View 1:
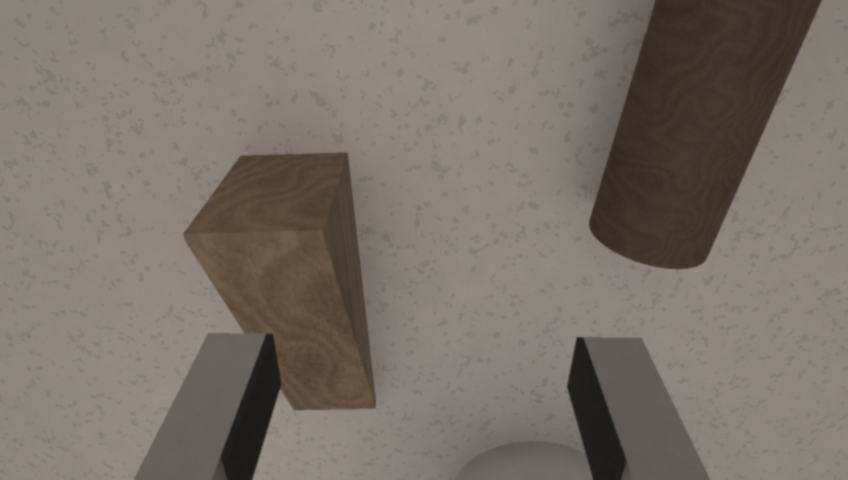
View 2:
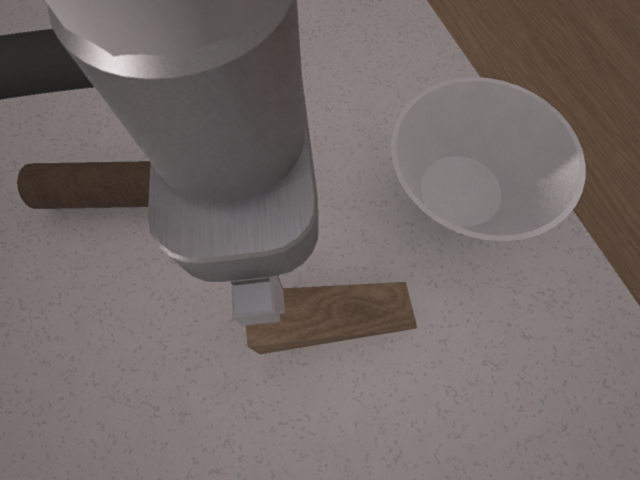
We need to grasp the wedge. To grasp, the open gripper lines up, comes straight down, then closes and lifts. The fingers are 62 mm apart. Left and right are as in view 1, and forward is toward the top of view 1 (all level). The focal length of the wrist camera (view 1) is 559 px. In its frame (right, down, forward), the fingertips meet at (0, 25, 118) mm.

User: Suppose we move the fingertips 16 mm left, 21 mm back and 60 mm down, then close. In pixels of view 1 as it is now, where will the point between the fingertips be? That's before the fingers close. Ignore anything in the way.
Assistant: (377, 276)

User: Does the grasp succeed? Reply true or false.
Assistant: false

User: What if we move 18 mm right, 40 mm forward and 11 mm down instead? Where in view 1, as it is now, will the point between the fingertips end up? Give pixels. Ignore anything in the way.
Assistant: (521, 161)

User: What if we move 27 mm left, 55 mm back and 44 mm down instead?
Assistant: (342, 390)
